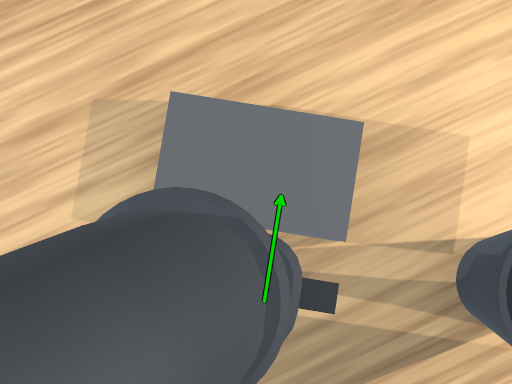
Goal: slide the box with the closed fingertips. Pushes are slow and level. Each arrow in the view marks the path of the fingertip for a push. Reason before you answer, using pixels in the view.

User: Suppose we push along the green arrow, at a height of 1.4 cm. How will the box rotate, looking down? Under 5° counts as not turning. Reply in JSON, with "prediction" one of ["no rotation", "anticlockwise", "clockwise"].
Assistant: Center of mass: (257, 168)
Path: (264, 301) to (281, 196)
Looking along the push, its line passes 1.7 cm right of the center of mass.
Pushing on the right turns it counterclockwise.
Answer: {"prediction": "anticlockwise"}
